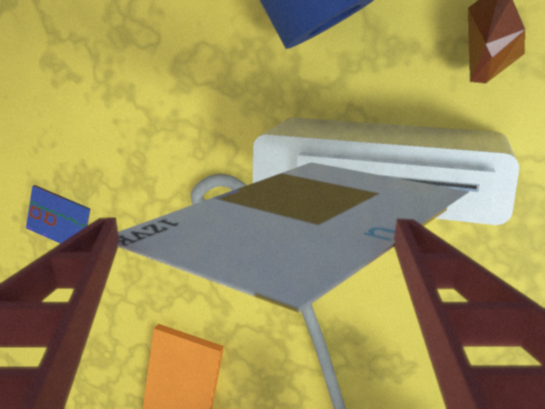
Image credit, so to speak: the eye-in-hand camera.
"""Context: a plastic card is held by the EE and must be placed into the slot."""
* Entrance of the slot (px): (390, 179)
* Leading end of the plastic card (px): (384, 176)
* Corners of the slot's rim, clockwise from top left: (314, 170), (473, 185), (473, 189), (314, 174)
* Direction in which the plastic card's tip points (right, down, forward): [0.60, -0.25, 0.76]
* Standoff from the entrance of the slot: 13.1 mm
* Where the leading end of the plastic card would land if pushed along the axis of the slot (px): (388, 166)

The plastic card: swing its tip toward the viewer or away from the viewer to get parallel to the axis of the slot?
Away

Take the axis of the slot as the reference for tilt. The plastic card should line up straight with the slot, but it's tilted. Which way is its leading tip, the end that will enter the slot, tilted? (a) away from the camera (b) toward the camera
b

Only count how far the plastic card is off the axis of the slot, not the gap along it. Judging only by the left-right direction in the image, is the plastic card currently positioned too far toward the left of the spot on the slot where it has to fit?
Yes

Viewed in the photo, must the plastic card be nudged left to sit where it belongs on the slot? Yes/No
No

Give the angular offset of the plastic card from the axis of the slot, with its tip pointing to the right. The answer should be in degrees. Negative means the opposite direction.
+20

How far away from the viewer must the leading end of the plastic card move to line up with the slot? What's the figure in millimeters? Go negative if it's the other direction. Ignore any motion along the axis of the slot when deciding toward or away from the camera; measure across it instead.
+3.8

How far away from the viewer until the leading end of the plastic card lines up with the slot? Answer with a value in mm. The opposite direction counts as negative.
+3.8

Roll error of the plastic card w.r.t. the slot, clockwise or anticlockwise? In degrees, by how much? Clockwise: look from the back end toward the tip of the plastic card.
1 degree anticlockwise
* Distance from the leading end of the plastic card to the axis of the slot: 4.5 mm
